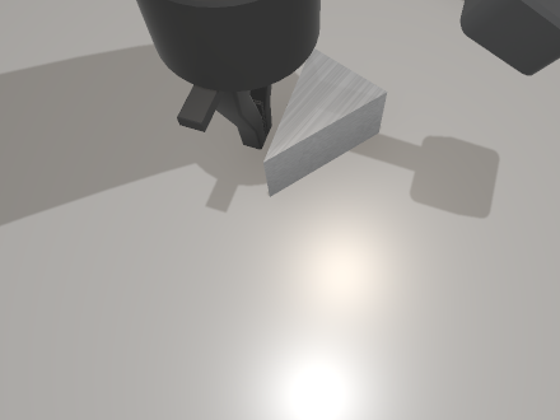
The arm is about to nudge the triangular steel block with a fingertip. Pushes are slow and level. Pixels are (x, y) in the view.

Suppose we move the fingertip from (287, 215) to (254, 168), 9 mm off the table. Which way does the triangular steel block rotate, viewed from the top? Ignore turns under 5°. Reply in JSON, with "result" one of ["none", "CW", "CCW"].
{"result": "CW"}

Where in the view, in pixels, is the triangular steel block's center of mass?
(321, 119)
